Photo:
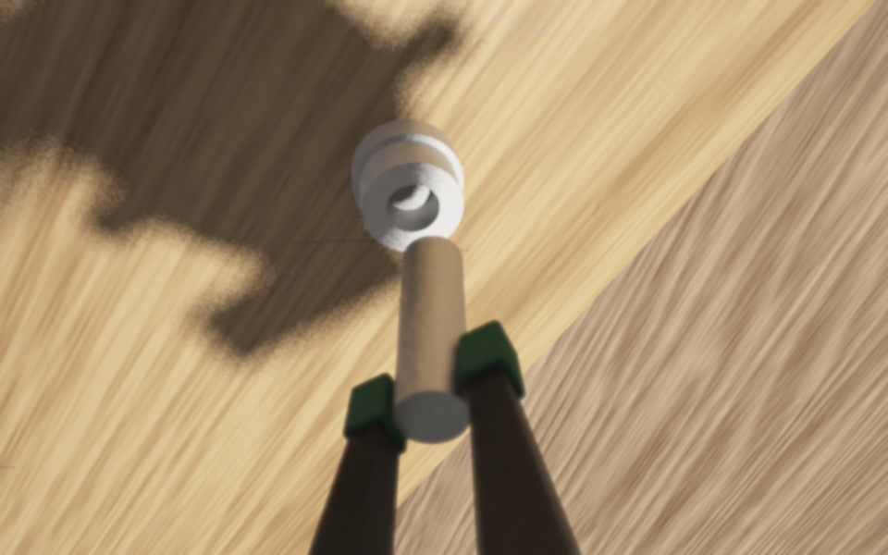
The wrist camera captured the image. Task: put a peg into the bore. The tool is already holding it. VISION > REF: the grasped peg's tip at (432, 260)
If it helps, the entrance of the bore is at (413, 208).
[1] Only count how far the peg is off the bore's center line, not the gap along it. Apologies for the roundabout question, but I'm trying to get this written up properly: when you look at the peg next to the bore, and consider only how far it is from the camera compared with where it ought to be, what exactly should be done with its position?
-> Move it farther from the camera
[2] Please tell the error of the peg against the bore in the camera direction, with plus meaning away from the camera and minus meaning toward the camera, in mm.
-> -3.8 mm
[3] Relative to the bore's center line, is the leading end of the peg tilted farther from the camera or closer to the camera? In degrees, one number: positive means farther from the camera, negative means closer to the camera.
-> 0
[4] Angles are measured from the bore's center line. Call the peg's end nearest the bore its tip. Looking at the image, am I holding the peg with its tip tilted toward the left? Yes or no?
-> No
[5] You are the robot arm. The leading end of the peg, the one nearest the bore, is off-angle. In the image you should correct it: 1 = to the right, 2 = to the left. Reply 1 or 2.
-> 2
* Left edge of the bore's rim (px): (386, 214)
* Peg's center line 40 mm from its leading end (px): (432, 383)
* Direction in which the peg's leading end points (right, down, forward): [-0.01, -0.60, 0.80]
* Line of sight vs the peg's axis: 35 degrees
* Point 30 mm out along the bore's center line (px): (425, 273)
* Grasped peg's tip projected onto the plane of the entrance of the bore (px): (418, 195)
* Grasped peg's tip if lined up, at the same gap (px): (425, 275)
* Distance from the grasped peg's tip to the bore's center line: 4.4 mm
